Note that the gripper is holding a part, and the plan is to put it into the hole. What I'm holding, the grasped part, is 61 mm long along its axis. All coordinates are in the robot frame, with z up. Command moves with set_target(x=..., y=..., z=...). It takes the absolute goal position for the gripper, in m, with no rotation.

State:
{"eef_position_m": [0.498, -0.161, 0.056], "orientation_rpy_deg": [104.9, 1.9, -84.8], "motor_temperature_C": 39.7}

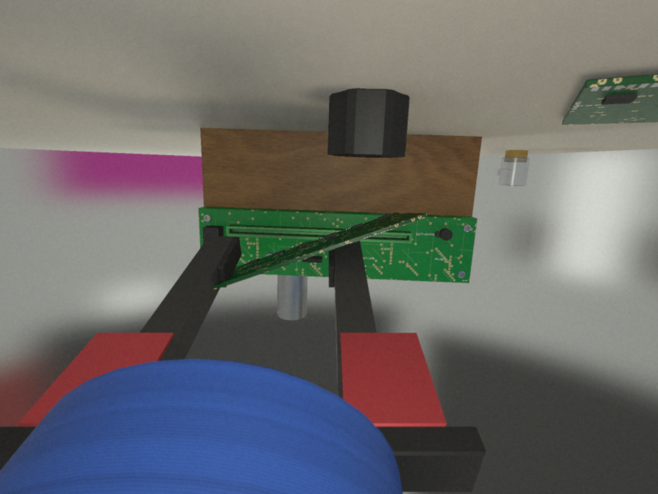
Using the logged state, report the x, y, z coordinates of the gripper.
[0.498, -0.161, 0.056]
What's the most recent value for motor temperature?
39.7 C
